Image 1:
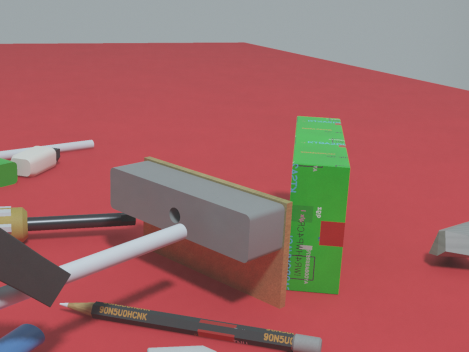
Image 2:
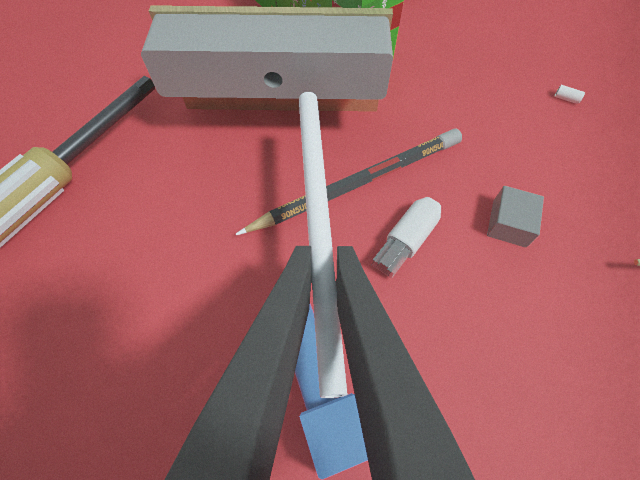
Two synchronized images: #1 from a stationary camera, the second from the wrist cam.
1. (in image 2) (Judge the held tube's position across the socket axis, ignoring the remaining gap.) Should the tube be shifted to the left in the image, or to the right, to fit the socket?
It should be shifted to the left.
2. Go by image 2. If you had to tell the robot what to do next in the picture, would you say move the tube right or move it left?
I'd say move it left.
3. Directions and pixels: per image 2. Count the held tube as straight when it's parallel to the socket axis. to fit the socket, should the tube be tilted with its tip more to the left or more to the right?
right
